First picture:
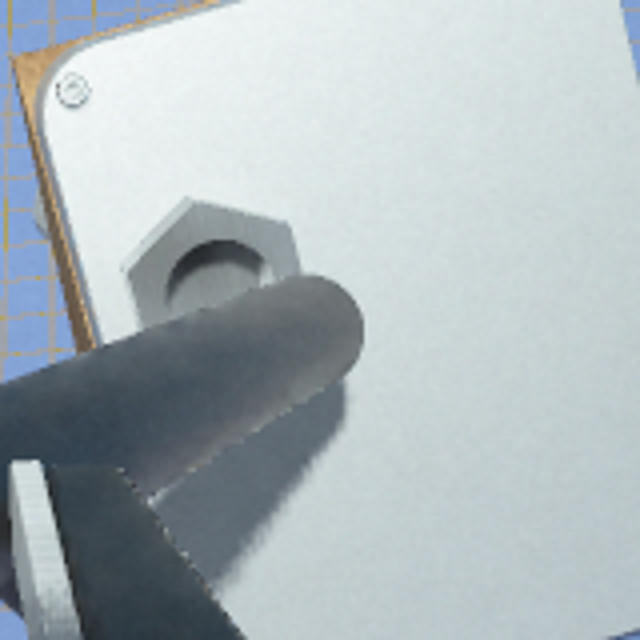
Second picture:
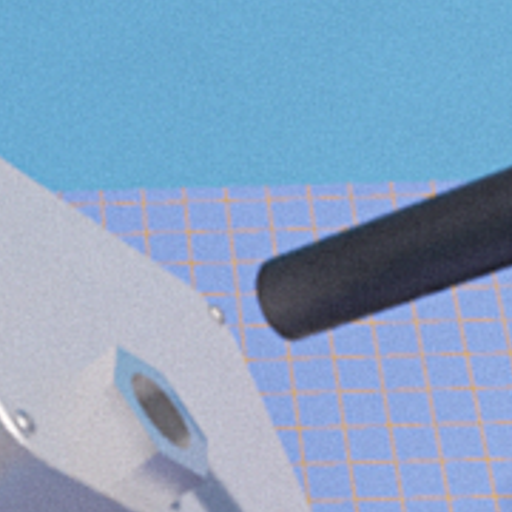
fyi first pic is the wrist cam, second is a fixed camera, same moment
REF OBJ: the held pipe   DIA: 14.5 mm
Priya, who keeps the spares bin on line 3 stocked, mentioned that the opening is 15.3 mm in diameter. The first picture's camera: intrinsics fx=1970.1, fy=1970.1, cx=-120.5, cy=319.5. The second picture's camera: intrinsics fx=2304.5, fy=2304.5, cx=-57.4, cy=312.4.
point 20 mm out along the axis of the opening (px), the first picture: (248, 316)
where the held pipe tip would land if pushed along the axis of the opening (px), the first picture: (264, 300)
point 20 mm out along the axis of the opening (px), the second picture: (255, 341)
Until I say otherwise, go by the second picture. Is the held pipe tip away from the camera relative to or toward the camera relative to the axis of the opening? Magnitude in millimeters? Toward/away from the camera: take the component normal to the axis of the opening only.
5.5 mm away
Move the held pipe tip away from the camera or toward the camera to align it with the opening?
toward
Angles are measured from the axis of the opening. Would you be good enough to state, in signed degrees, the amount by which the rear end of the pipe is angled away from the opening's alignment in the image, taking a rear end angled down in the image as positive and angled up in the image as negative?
+13°
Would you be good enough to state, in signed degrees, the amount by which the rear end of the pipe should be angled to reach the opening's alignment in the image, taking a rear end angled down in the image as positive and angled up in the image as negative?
-13°
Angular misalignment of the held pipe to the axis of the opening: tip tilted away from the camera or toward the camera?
away
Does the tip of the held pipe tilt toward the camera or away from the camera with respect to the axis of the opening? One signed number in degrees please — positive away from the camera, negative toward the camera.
+22
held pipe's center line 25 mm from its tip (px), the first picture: (254, 356)
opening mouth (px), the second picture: (161, 410)
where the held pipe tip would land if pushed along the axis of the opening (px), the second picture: (160, 391)
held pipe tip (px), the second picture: (284, 299)
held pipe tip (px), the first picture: (306, 331)
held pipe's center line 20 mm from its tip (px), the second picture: (382, 263)
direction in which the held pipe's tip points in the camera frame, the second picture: [-0.66, 0.27, 0.70]
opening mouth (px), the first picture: (220, 294)
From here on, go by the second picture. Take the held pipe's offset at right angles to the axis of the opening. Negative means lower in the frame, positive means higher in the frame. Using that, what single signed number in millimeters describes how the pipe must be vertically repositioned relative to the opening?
-2.8 mm
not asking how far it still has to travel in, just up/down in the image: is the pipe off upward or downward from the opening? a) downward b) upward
b
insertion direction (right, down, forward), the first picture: [0.00, -0.15, 0.99]
